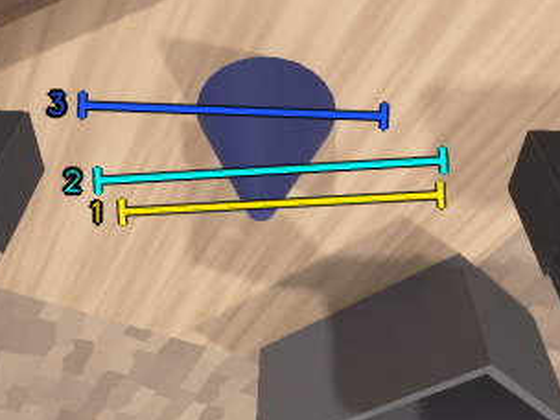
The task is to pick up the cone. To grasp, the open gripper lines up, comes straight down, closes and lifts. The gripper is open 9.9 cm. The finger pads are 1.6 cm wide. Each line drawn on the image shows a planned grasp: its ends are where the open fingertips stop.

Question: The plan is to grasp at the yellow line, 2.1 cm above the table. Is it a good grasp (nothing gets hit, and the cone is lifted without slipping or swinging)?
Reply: No.
